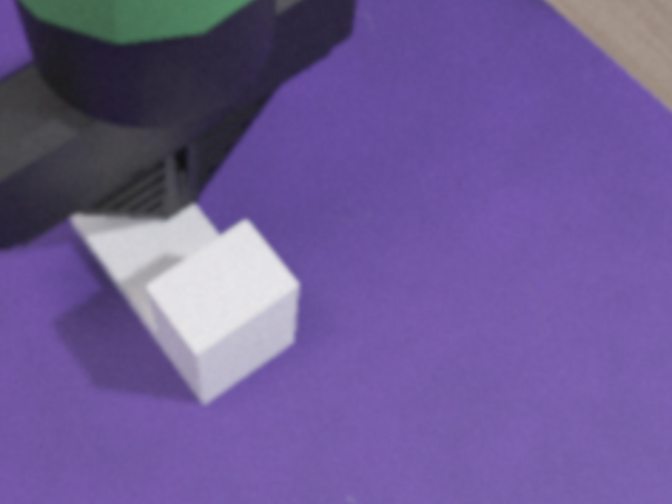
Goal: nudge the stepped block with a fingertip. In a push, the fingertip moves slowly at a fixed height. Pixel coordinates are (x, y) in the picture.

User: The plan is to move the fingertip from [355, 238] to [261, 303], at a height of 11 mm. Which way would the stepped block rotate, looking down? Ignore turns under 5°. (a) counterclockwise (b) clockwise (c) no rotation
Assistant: b
